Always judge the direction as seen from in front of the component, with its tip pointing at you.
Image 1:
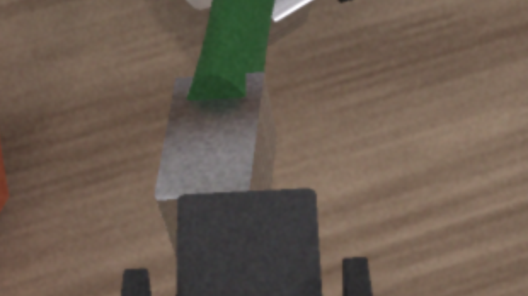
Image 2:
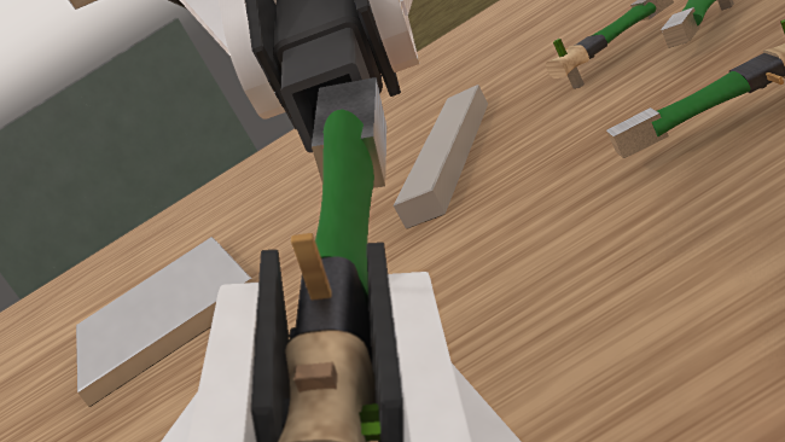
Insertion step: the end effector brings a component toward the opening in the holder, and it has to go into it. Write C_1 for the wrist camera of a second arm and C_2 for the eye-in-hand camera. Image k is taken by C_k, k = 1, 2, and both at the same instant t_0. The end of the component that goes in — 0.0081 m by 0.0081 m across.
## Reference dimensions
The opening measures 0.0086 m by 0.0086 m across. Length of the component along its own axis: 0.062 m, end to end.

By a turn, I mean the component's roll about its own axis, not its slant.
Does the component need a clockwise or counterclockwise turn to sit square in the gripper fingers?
Counterclockwise
